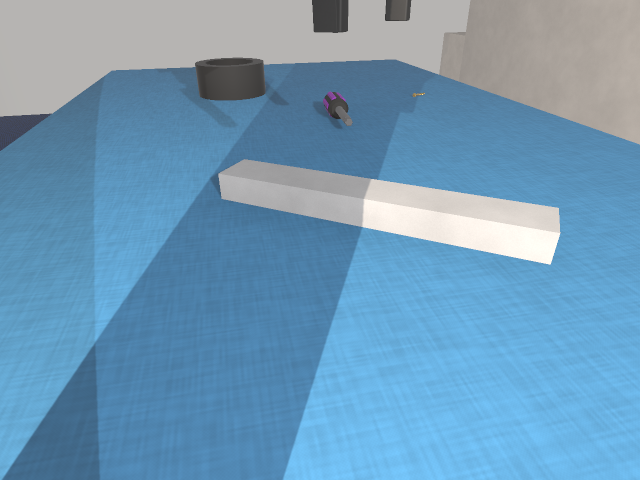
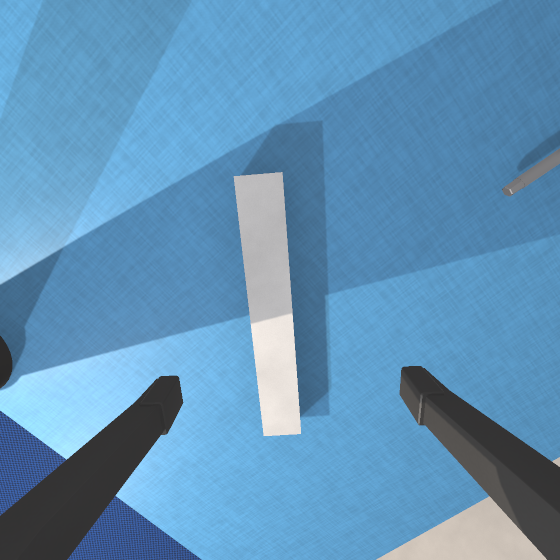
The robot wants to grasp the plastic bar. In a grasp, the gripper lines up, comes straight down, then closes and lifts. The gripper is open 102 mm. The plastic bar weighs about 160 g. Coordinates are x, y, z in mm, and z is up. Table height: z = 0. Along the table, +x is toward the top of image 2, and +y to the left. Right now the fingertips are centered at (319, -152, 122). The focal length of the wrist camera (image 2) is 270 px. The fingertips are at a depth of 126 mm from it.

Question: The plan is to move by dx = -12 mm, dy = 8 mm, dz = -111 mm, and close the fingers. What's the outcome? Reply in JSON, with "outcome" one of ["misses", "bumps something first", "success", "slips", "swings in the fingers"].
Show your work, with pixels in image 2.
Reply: Open fingertips: (219, 319) and (335, 314)
Their height above the table: 11 mm
Way in: clear.
The fingers overlap it by 10 mm from their tips.
Width at the pads: 35 mm
Once gripped, the pads press on it head-on.
Weight: about 160 g
Center of mass: (272, 317), 0 mm horizontally from the middle of where it's gripped
The pads can hold that.
Answer: {"outcome": "success"}

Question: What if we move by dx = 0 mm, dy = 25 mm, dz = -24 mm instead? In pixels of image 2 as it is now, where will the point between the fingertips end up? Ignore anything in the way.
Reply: (244, 357)

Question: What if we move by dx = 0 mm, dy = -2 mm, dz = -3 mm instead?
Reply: (294, 381)

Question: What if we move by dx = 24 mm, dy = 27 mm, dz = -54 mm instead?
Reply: (245, 299)

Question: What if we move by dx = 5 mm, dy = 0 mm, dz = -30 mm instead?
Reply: (288, 345)
